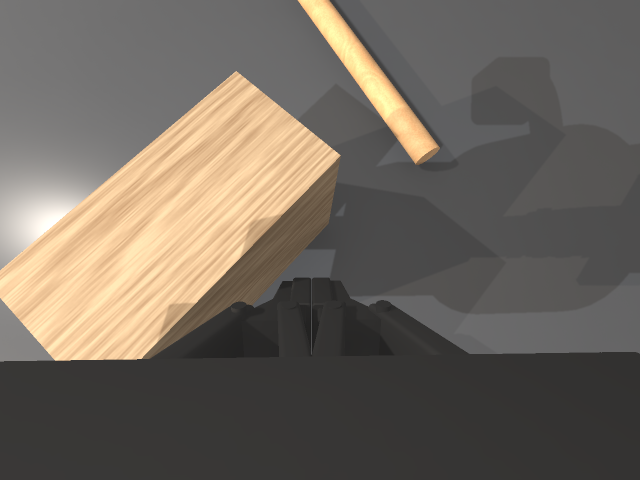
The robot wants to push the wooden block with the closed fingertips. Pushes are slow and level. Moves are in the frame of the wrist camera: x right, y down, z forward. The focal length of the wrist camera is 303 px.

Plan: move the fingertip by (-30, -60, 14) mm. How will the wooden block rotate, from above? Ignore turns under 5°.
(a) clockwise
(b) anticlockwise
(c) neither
b

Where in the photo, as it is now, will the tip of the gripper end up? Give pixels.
(243, 157)

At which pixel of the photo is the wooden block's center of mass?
(214, 243)

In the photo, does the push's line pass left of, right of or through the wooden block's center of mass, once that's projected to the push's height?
Right of it
